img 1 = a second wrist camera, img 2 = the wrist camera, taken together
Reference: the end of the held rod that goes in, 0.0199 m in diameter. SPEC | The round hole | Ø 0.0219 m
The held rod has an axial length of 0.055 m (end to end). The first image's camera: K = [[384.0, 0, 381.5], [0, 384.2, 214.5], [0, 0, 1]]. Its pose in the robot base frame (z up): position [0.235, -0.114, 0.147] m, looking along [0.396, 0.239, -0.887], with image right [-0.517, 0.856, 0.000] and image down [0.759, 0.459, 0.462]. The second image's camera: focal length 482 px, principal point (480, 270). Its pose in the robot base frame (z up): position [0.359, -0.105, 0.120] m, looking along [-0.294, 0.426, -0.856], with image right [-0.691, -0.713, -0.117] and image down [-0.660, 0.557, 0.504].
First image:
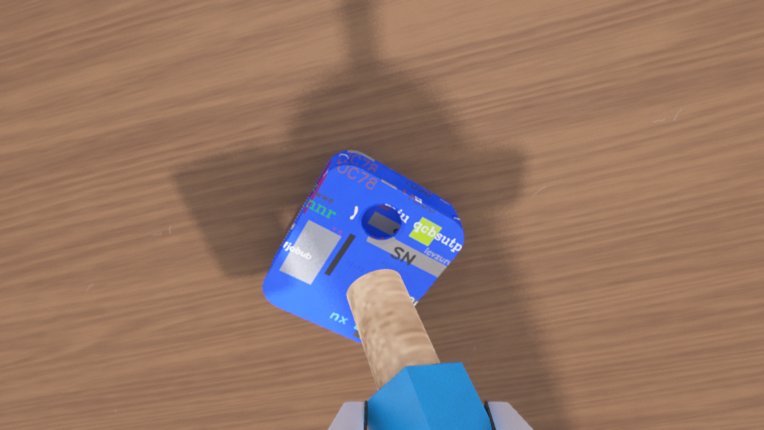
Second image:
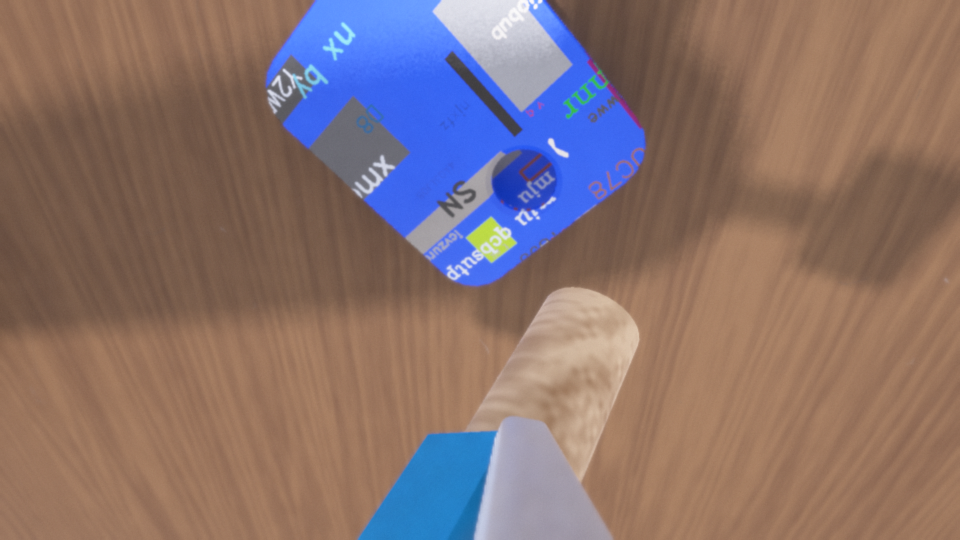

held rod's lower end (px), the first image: (374, 287)
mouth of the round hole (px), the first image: (381, 224)
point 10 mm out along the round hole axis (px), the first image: (381, 233)
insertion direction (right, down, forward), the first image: [0.00, -0.46, 0.89]
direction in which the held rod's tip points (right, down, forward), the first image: [-0.33, -0.69, 0.64]
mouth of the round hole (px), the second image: (523, 183)
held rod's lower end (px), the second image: (589, 324)
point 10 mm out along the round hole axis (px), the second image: (522, 194)
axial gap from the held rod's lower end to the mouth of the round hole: 73.9 mm
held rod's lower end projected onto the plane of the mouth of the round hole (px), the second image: (572, 190)
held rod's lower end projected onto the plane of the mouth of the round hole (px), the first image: (376, 197)

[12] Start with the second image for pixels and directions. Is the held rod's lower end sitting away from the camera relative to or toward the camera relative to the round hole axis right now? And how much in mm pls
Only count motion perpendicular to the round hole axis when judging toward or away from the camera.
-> 3.0 mm away

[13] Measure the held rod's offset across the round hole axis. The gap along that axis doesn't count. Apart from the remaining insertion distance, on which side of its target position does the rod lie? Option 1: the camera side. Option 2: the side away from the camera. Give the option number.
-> 2

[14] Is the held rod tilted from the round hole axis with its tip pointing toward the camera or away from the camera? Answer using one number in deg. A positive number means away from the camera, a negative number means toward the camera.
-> -13

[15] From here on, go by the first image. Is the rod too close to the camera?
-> Yes.
